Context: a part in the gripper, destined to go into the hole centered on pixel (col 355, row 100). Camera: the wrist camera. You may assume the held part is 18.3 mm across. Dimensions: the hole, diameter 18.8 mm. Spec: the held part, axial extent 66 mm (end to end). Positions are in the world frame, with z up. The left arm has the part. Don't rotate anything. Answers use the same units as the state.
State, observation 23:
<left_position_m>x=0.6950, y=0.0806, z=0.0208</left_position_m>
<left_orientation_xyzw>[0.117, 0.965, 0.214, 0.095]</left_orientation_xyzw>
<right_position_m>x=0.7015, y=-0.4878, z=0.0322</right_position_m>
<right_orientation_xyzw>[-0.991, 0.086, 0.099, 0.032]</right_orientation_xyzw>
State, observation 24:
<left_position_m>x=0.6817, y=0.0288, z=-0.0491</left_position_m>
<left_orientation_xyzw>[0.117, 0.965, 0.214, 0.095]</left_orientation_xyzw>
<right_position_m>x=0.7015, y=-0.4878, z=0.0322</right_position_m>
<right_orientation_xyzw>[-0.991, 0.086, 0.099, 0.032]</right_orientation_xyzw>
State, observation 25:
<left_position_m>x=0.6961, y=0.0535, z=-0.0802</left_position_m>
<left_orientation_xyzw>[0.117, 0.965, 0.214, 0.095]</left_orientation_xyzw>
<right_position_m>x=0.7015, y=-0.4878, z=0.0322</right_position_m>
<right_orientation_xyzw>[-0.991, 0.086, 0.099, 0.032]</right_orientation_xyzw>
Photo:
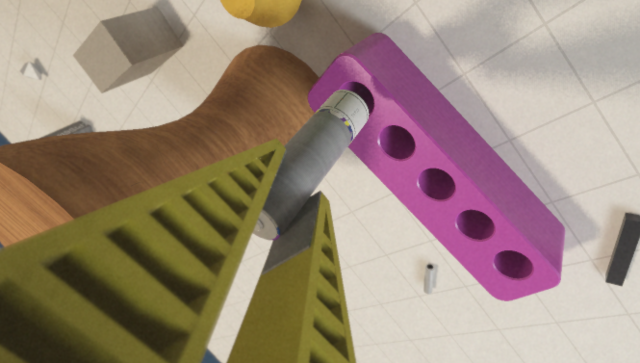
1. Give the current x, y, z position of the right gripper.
x=0.7015, y=-0.4878, z=0.0322

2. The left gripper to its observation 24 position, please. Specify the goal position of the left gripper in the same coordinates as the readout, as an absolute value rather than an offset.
x=0.6817, y=0.0288, z=-0.0491

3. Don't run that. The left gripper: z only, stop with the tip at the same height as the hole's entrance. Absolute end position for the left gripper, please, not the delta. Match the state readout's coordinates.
x=0.6961, y=0.0535, z=-0.1036

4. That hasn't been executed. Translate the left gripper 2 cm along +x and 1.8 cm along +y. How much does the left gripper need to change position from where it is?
x=0.0200, y=0.0180, z=0.0000
